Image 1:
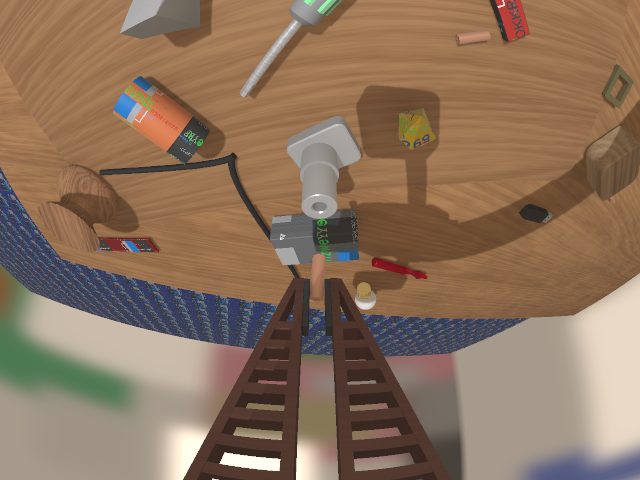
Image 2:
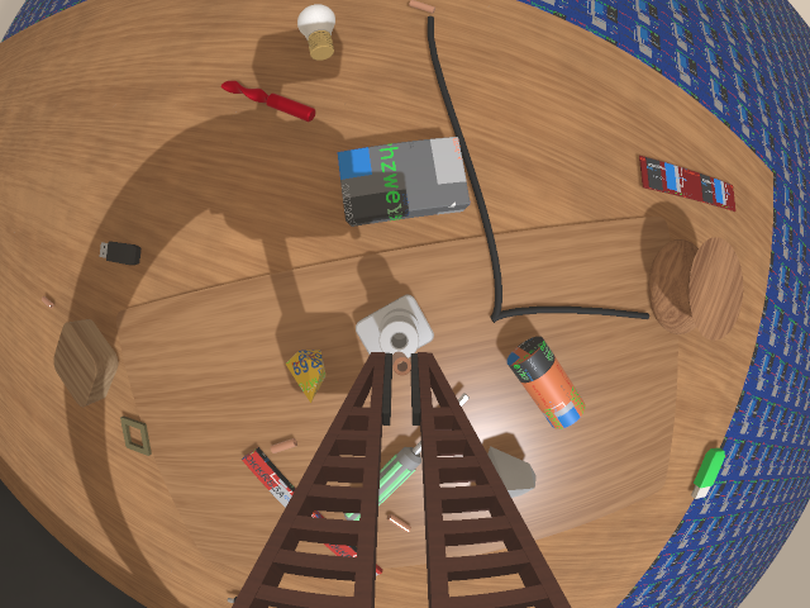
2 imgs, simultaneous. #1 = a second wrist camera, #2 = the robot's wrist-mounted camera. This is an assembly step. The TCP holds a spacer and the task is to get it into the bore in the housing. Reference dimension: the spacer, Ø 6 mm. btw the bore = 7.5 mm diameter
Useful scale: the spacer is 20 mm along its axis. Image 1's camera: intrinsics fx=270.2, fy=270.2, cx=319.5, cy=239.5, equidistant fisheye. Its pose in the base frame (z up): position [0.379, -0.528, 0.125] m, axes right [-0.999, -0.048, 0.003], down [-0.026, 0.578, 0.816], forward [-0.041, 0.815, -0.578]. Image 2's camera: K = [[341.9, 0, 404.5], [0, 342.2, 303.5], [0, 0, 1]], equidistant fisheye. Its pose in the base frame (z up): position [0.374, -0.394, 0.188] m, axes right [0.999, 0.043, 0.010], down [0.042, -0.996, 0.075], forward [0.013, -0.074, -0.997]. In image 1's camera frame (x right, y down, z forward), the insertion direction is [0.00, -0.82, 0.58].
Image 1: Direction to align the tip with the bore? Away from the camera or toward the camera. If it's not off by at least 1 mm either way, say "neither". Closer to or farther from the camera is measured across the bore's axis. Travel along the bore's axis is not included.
away
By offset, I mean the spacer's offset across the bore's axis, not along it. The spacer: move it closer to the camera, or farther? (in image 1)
Farther
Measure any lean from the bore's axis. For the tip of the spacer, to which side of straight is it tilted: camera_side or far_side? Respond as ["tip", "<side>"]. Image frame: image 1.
["tip", "camera_side"]
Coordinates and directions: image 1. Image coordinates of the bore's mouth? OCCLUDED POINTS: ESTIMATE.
(319, 207)
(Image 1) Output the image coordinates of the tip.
(319, 257)
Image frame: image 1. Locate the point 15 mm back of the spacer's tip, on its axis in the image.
(317, 288)
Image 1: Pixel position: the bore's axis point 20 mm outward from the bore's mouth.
(319, 238)
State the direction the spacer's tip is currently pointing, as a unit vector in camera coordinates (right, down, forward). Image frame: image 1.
[0.07, -0.88, 0.48]
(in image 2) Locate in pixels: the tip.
(398, 359)
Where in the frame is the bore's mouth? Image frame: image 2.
(399, 340)
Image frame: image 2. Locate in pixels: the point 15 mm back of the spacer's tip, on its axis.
(401, 364)
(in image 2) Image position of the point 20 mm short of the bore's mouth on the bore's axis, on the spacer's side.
(398, 349)
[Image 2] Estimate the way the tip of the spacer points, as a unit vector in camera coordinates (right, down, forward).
[-0.08, 0.05, 1.00]
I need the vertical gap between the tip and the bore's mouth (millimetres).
31.1 mm
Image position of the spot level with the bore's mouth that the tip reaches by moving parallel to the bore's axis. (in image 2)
(399, 343)
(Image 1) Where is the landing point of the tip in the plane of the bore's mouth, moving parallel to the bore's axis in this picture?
(319, 205)
